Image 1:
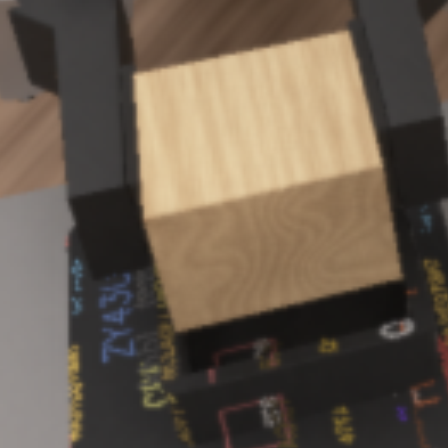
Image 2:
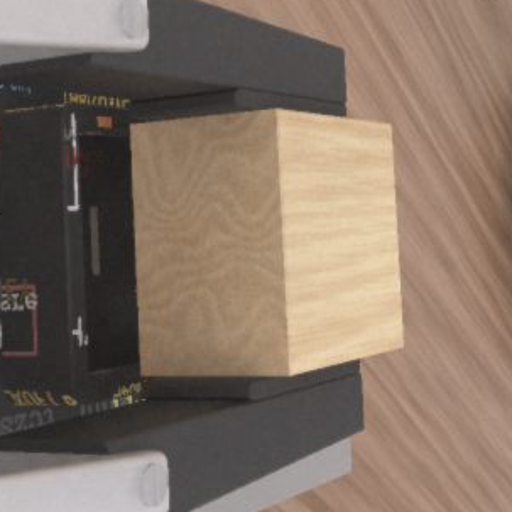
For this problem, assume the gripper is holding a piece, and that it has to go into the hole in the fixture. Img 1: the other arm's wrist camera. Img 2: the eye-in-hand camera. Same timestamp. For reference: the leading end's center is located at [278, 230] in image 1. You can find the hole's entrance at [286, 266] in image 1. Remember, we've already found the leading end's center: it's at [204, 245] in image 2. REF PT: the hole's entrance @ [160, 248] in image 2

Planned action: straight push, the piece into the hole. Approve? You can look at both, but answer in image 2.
Yes. It's lined up and straight, so slide it straight in.
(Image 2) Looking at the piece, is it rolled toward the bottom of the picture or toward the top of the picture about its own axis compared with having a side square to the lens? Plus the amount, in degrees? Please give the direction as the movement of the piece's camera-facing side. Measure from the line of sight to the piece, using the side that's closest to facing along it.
0 degrees
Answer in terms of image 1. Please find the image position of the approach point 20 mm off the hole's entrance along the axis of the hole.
[266, 178]
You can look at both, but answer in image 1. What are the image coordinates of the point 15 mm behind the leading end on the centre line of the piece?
[263, 161]
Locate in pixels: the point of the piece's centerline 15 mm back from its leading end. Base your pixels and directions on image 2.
[290, 240]
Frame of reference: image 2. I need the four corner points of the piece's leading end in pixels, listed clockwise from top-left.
[128, 124], [259, 136], [270, 348], [139, 375]
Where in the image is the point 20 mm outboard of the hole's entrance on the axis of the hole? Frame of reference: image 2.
[271, 242]
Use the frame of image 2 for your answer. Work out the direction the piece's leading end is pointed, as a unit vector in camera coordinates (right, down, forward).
[-0.90, 0.08, 0.43]
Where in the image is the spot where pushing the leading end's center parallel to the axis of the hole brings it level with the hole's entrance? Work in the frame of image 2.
[159, 248]
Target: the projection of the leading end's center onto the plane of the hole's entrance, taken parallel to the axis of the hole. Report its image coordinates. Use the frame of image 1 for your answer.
[286, 266]
